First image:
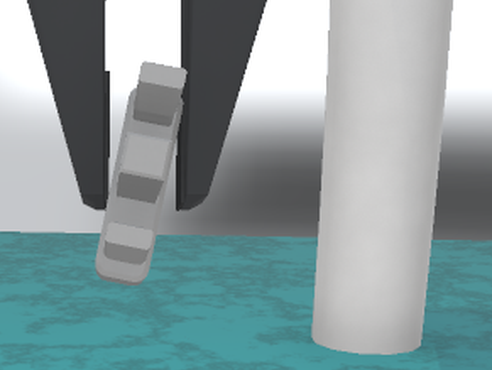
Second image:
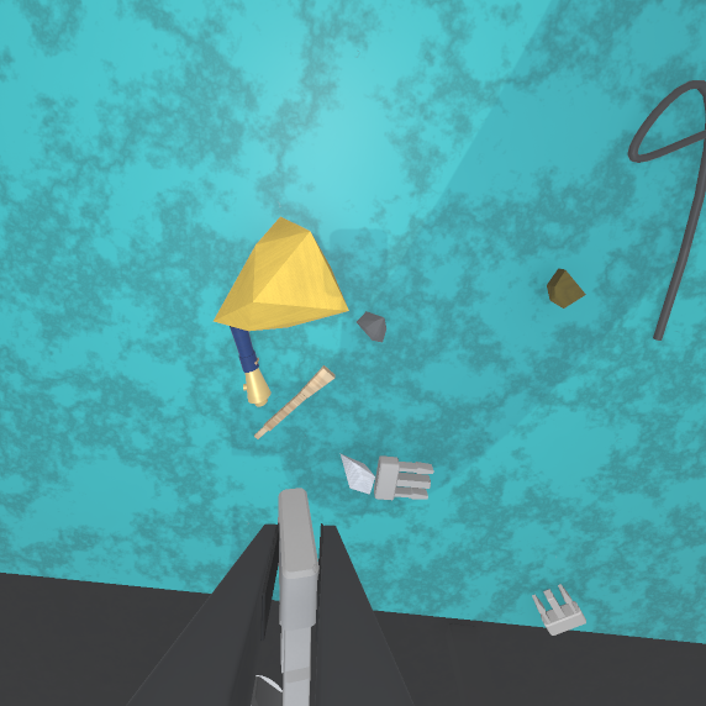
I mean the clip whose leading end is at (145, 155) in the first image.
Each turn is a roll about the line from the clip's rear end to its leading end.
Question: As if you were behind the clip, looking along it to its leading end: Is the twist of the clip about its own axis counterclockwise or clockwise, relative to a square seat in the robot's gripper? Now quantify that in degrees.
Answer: counterclockwise, 11°

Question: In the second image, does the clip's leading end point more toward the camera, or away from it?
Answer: away

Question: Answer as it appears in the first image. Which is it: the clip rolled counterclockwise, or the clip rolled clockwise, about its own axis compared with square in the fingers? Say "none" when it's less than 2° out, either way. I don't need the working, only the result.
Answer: clockwise

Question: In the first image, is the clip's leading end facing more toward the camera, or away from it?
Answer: toward
